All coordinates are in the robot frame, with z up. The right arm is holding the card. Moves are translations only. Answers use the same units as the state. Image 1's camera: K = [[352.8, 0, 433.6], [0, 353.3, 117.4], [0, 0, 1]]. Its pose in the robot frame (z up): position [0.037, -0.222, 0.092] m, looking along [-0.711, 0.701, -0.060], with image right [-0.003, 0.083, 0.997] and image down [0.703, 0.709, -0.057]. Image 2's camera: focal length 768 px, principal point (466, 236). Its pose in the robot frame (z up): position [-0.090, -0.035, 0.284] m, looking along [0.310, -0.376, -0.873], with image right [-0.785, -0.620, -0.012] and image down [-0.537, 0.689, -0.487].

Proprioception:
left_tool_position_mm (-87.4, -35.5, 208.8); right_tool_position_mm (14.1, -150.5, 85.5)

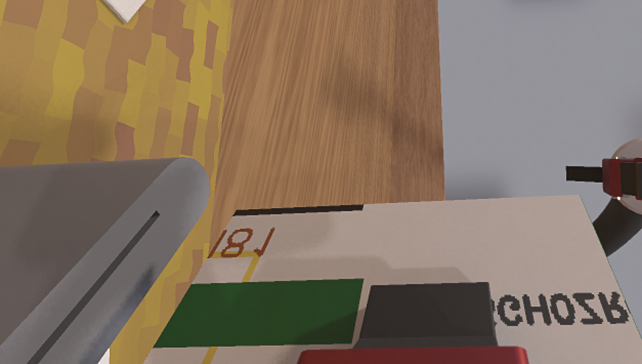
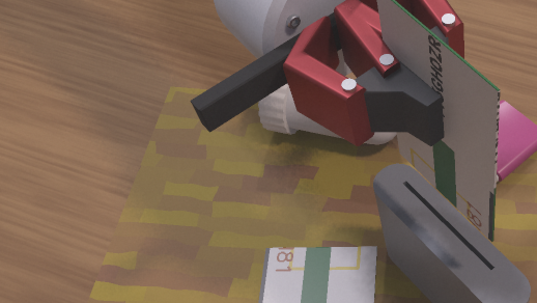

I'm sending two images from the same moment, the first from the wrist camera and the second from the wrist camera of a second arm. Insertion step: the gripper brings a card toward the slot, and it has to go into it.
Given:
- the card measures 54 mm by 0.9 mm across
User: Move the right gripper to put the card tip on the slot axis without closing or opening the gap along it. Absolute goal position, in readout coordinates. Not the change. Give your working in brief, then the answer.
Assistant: Now at (14.1, -150.5, 85.5)
Move by (-0.1, 0.0, 0.0)
x: 14.1 - 0.1 = 14.0
y: -150.5 + 0.0 = -150.5
z: 85.5 + 0.0 = 85.5
Final answer: (14.0, -150.5, 85.5)
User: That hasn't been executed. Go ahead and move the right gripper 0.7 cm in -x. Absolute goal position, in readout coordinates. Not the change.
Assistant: (7.1, -150.5, 85.5)
